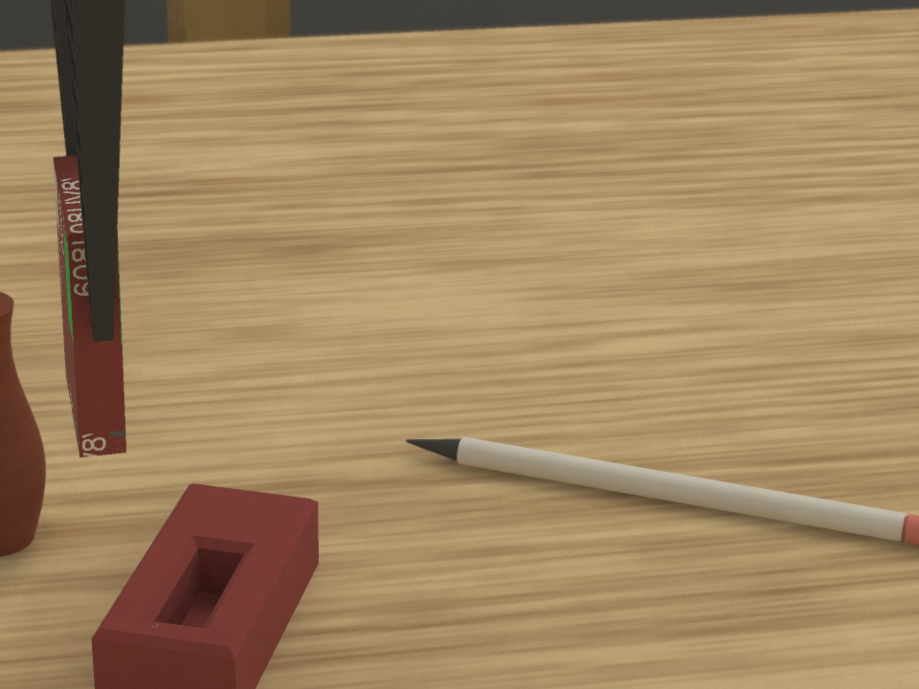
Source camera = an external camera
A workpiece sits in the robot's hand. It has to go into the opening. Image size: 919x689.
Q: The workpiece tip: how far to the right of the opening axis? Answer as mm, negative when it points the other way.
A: -21.2
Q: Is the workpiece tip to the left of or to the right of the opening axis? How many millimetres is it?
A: Left, 21.2 mm
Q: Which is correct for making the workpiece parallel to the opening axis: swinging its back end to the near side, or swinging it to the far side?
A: Far side
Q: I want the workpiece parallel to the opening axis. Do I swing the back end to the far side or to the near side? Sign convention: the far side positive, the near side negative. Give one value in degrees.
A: 8.0
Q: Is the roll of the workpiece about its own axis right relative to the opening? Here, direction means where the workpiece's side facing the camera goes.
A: Yes
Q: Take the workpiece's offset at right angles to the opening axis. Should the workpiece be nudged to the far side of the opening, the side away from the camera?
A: No
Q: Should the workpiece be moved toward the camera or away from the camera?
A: toward the camera
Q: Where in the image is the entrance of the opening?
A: (199, 580)
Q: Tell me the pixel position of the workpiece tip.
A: (95, 412)
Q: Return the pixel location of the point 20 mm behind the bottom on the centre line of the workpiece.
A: (91, 338)
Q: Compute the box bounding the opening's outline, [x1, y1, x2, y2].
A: [152, 540, 244, 622]
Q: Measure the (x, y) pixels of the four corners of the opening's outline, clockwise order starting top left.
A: (197, 540), (244, 546), (201, 622), (152, 615)
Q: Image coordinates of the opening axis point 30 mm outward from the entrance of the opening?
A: (195, 466)
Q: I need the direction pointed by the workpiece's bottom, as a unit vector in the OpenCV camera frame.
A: [-0.05, 0.82, 0.57]
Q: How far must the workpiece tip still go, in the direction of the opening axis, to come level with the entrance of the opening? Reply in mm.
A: 41.6 mm
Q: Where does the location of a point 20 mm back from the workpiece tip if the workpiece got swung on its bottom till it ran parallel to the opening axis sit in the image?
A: (90, 331)
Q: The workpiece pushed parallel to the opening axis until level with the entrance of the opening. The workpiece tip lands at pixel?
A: (105, 572)
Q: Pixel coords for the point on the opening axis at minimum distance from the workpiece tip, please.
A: (193, 420)
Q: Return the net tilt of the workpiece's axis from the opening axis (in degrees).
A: 8.0°
